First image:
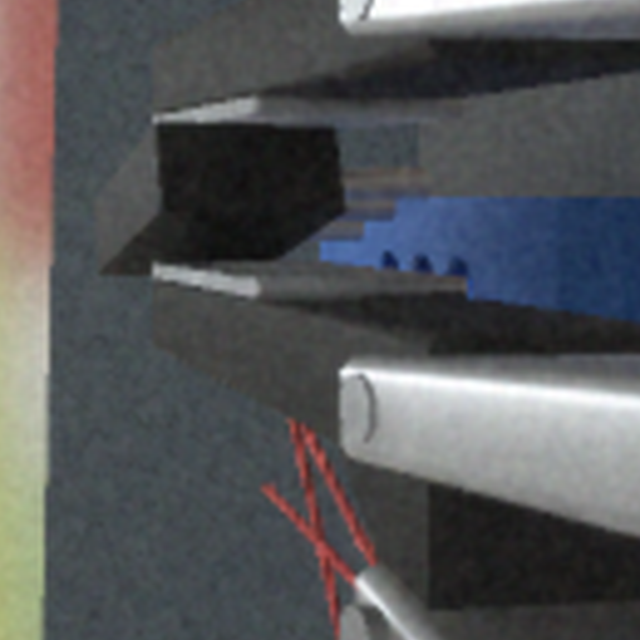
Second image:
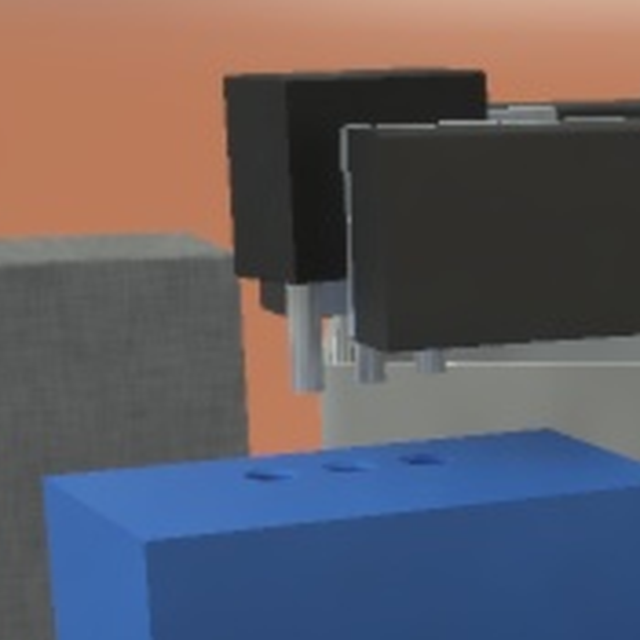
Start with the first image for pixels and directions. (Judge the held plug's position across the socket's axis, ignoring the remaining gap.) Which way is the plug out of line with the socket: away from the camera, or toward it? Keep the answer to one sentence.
It is out of line toward the camera.
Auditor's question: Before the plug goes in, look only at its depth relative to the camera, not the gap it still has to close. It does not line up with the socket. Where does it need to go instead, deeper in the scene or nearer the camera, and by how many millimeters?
Deeper in the scene, 6.1 mm
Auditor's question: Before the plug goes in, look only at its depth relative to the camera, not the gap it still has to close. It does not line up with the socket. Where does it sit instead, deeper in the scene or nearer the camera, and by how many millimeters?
Nearer the camera, 6.1 mm
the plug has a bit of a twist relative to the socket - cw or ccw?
ccw
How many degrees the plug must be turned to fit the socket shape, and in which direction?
18° clockwise
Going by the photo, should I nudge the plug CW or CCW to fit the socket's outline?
Nudge it 18° CW.
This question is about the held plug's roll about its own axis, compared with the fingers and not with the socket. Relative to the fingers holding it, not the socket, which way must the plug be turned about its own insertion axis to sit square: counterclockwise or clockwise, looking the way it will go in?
Clockwise
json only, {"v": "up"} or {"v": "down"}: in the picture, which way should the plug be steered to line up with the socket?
{"v": "down"}
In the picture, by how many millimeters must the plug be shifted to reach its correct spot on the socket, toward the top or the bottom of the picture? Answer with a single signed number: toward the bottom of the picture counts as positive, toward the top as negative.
+7.6 mm
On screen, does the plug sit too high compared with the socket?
Yes
